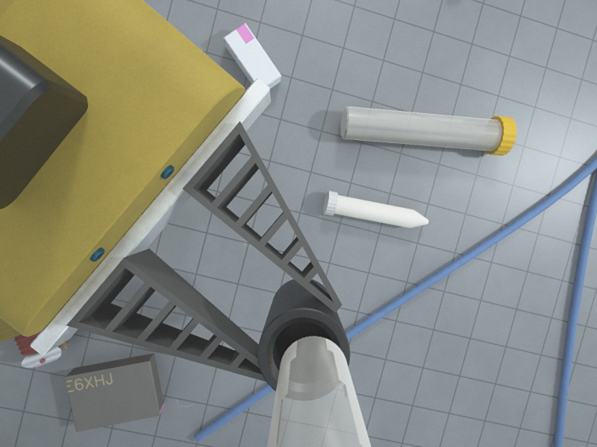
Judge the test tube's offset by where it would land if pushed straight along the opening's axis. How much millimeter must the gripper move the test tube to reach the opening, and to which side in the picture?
2.8 mm to the left

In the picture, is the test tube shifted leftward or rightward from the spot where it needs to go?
It's shifted rightward.

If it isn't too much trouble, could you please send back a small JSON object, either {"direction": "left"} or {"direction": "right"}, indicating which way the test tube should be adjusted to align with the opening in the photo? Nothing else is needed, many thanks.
{"direction": "left"}
